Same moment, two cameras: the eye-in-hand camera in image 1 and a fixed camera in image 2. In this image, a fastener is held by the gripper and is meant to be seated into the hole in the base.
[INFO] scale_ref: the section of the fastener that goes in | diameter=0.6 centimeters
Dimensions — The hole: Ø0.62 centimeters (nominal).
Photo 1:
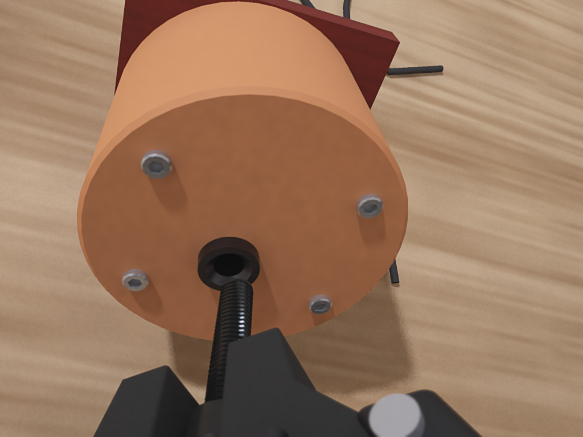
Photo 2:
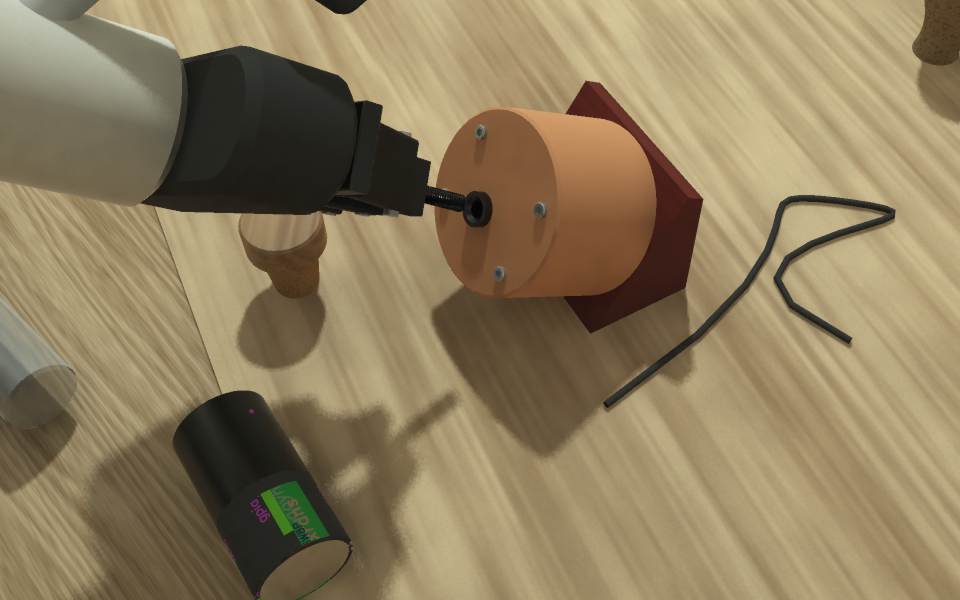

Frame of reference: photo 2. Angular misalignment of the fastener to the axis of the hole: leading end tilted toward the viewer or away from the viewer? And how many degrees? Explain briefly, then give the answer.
If it were straight, the fastener would be seen about 50° from end-on
It's seen about 53° from end-on
Its rear end leans 53 - 50 = 3° away from the viewer, so its leading end points toward the viewer
Answer: toward, 3°
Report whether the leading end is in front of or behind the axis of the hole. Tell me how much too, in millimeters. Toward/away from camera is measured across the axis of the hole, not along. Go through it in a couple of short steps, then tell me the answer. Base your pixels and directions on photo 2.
Photo 2: leading end at x=461, y=203, hole at x=474, y=209
Photo 1: leading end at x=237, y=289, hole at x=229, y=270
Let g be the gap along the axis, d the offset away from photo 2's camera, and s the offset downward in photo 2
s ≈ -1.7 mm
In photo 2 it looks 4.3 mm out along the axis: 0.76 g + 0.65 d = 4.3
In photo 1 it looks 1.4 mm across the axis (right is positive): -0.91 d + 0.42 s = 1.4
Solving: g = 7.6 mm, d = -2.3 mm
Answer: in front, 2.3 mm
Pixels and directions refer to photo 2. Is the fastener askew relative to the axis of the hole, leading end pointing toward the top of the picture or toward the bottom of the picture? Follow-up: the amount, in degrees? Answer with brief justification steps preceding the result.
Leading end at x=461, y=203
10 mm back along its center line: x=437, y=197
If it were straight, that would be at x=437, y=202
The difference has a component of 5.0 px toward the top of the picture
At about 3.1 px/mm, that's 5.0 / 3.1 = 1.6 mm
Its rear end leans asin(1.6 / 10) = 9° that way, so its leading end points toward the bottom of the picture
Answer: down, 9°
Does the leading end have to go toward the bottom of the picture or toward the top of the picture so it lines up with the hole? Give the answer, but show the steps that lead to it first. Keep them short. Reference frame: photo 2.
Leading end at x=461, y=203, hole at x=474, y=209
Gap along the axis ≈ 7.7 mm
Pushed straight in, it lands at x=478, y=204
Its miss has a component of 5.1 px toward the top of the picture
Scale that way ≈ 2.99 px/mm
Offset = 5.1 / 2.99 = 1.7 mm
Answer: down
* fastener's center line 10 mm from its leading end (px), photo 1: x=233, y=328
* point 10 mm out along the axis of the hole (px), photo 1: x=230, y=309
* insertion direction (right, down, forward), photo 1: [-0.11, -0.62, 0.77]
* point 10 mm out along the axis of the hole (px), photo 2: x=451, y=208
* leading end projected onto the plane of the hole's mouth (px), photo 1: x=236, y=260
